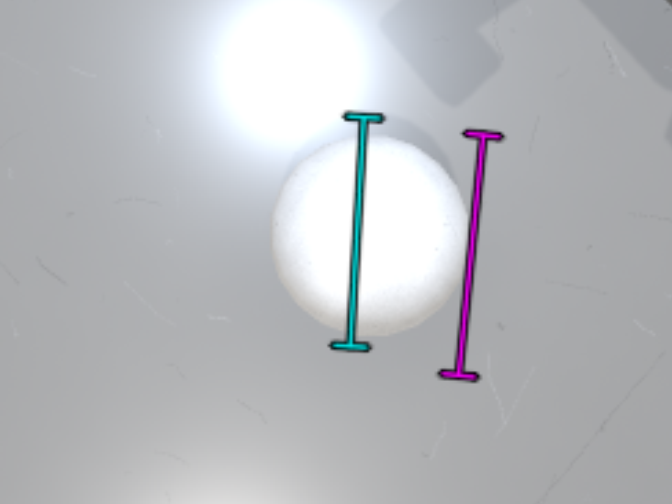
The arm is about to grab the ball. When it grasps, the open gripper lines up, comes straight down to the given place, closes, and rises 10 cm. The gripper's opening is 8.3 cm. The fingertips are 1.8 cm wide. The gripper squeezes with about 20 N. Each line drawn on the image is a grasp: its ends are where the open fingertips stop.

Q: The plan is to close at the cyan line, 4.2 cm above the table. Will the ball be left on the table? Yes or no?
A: No
